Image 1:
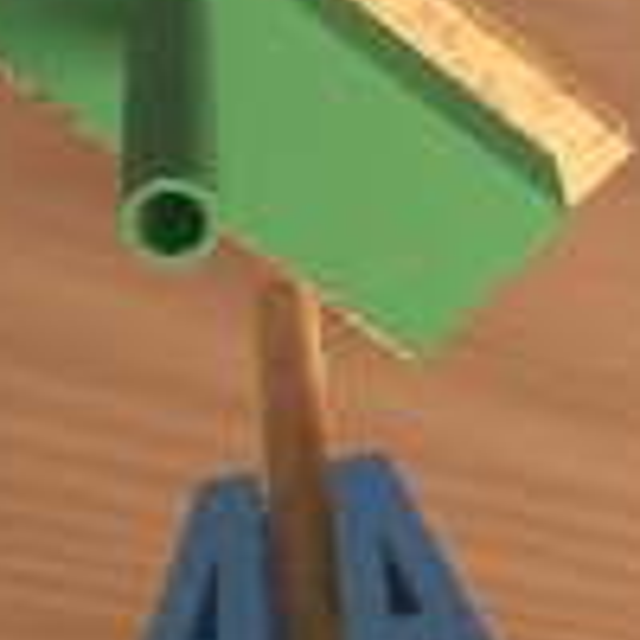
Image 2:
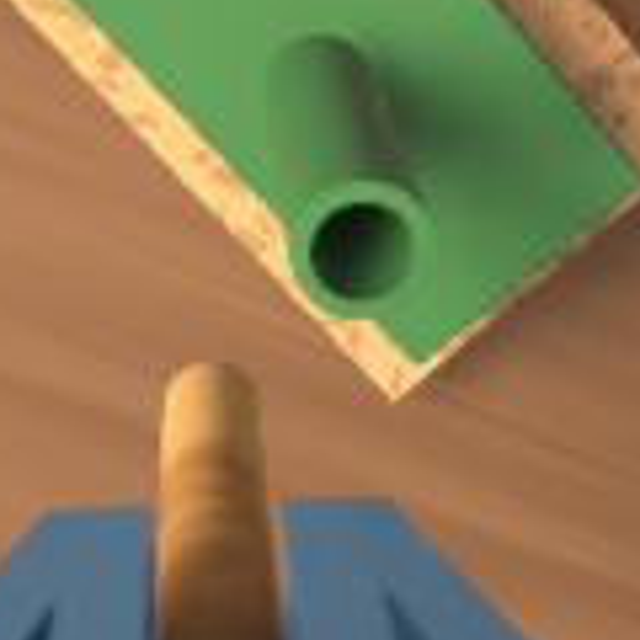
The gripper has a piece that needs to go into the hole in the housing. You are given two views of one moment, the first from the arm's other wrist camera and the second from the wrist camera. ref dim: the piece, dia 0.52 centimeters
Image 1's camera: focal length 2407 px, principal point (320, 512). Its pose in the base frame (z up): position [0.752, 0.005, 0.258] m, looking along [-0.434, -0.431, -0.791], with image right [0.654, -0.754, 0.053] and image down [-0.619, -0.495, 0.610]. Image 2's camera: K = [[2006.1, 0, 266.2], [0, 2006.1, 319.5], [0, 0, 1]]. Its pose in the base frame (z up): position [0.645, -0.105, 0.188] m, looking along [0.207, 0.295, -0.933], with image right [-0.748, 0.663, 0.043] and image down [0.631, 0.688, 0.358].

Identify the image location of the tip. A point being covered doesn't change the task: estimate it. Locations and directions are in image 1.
(285, 306)
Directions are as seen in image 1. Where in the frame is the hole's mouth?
(171, 223)
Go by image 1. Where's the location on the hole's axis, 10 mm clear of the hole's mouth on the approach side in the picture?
(172, 282)
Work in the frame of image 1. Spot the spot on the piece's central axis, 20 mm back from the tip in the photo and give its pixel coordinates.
(298, 454)
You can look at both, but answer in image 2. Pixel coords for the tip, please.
(212, 405)
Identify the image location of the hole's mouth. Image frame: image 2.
(362, 252)
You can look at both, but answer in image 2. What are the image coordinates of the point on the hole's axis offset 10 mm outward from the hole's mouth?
(377, 307)
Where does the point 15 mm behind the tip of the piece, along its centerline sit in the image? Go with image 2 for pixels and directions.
(216, 520)
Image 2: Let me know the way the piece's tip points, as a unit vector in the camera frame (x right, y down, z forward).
[-0.04, -0.32, 0.95]
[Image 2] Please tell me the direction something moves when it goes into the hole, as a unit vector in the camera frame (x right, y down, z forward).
[-0.04, -0.36, 0.93]
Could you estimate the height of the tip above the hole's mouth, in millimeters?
19.5
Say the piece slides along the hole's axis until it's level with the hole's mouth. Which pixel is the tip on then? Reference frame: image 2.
(206, 283)
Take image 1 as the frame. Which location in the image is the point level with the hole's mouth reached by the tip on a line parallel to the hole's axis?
(276, 189)
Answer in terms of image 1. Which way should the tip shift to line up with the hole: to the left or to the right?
Left
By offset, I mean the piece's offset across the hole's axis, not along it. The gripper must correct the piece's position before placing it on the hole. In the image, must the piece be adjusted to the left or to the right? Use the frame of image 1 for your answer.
To the left
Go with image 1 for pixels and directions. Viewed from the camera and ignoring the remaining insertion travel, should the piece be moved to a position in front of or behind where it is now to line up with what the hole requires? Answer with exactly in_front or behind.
behind
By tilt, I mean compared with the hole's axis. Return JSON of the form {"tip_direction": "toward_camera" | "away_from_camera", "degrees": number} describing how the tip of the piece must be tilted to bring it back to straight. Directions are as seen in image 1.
{"tip_direction": "away_from_camera", "degrees": 2}
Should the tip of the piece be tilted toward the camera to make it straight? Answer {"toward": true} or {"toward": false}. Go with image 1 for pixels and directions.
{"toward": false}
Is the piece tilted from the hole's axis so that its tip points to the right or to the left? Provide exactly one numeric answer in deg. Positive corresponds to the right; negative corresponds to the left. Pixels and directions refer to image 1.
0
